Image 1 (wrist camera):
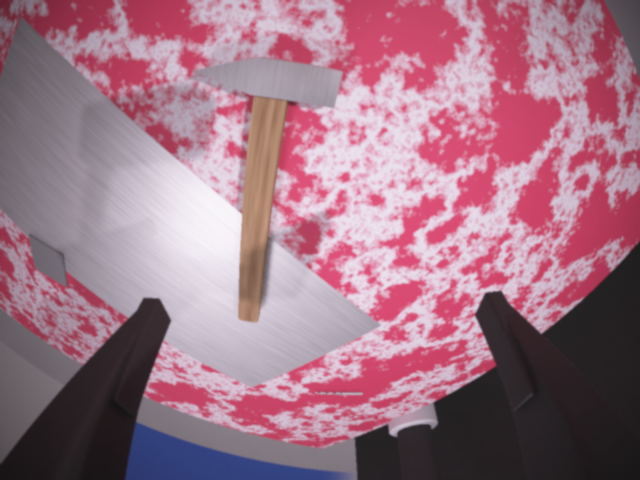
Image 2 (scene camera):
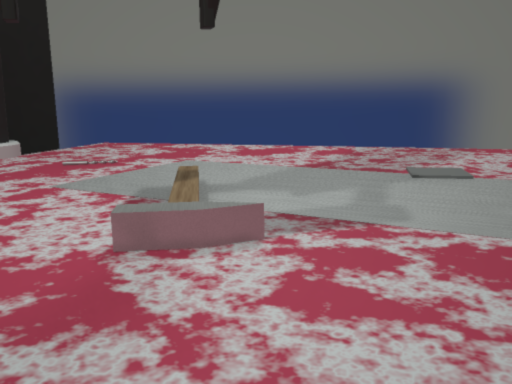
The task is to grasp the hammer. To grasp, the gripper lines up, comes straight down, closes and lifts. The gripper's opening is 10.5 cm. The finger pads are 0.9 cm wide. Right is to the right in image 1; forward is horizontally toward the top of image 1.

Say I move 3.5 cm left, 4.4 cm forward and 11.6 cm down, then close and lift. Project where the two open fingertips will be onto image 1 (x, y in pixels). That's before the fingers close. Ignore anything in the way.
[179, 112] and [350, 98]

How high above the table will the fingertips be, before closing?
0.5 cm

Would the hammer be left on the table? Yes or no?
No
